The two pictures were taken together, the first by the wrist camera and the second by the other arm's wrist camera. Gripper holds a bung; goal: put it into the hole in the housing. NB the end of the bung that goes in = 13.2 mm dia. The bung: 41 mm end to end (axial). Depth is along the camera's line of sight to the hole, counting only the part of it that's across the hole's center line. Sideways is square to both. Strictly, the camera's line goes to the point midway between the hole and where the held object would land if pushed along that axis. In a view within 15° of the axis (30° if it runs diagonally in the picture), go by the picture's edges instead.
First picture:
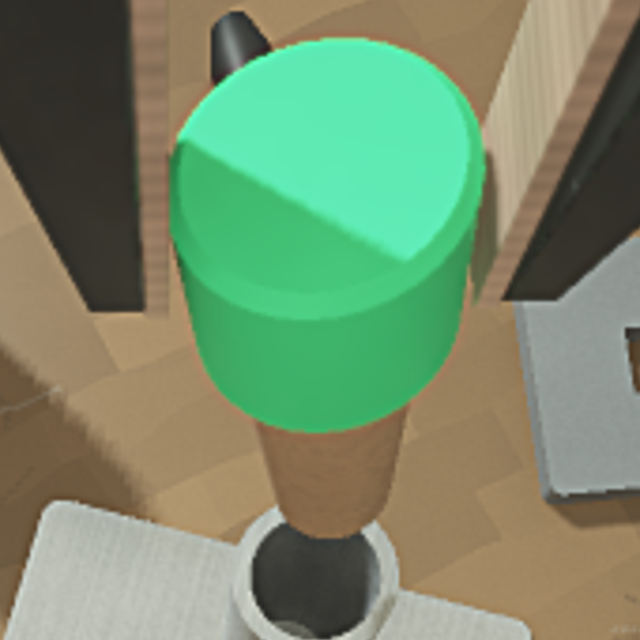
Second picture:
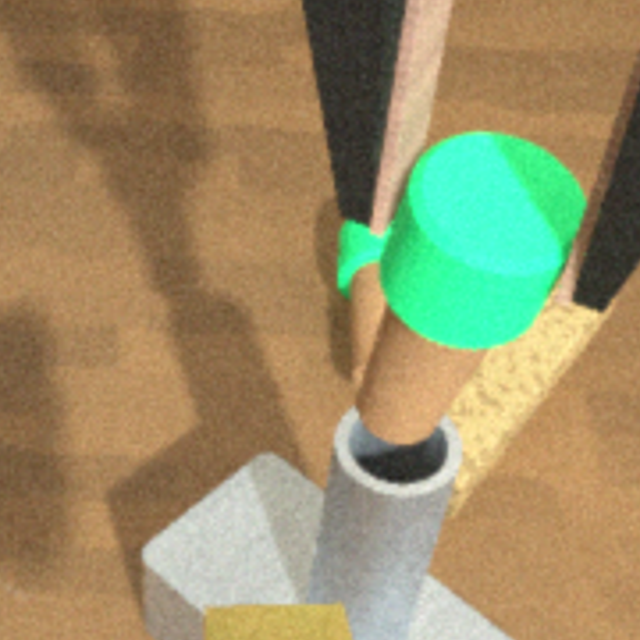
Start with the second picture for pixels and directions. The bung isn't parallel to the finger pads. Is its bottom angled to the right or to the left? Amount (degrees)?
Left, 9°
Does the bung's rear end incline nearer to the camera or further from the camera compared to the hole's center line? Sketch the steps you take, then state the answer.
Bottom at [397, 407]
30 mm back along its center line: [469, 261]
If it were straight, that would be at [437, 234]
The difference has a component of 18.1 px nearer to the camera
At about 6.47 px/mm, that's 18.1 / 6.47 = 2.8 mm
Its rear end leans asin(2.8 / 30) = 5° that way, so its bottom points further from the camera
=> Nearer
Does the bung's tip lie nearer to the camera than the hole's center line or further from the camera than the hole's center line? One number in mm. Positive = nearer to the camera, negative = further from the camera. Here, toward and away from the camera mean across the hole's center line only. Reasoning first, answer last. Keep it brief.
The second picture: bottom at [397, 407], hole at [398, 444]
The first picture: bottom at [331, 484], hole at [315, 576]
Let g be the gap along the axis, d the offset away from the second picture's camera, and s the offset to the right in the second picture
s ≈ -1.2 mm
In the second picture it looks 4.6 mm out along the axis: 0.63 g + 0.78 d = 4.6
In the first picture it looks 8.4 mm out along the axis: 0.34 g - 0.76 d - 0.55 s = 8.4
Solving: g = 12.8 mm, d = -4.5 mm
=> 4.5
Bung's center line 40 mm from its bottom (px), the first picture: [320, 172]
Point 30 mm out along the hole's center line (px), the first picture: [363, 451]
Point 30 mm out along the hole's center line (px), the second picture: [435, 290]
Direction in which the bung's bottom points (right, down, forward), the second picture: [-0.07, 0.44, 0.90]
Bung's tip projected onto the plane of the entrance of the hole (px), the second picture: [383, 467]
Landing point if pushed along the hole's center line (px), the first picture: [314, 534]
